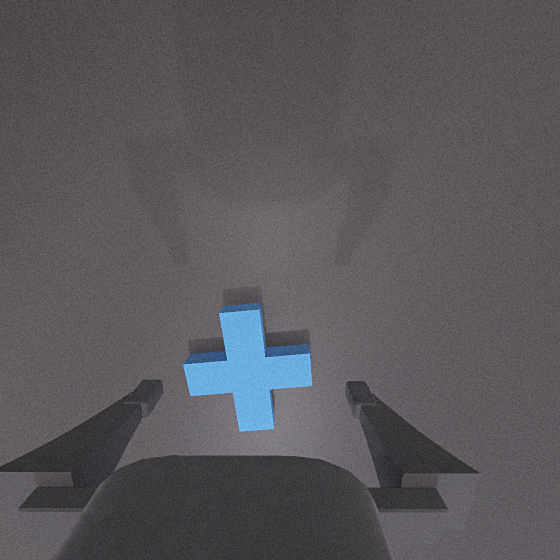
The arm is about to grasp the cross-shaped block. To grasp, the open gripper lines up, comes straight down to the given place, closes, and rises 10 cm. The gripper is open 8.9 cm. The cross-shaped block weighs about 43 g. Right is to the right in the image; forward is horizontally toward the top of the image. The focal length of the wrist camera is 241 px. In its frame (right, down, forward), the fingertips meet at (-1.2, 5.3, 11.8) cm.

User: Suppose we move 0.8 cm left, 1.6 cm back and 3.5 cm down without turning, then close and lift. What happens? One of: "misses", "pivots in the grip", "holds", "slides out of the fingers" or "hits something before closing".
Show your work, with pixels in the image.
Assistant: Open fingertips: (179, 370) and (317, 371)
Their height above the table: 1.9 cm
Way in: clear.
Between the pads: nothing. They close 0.7 cm short of it.
Answer: misses

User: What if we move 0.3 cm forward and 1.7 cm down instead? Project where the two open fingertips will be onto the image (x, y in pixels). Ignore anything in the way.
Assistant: (176, 359) and (337, 361)
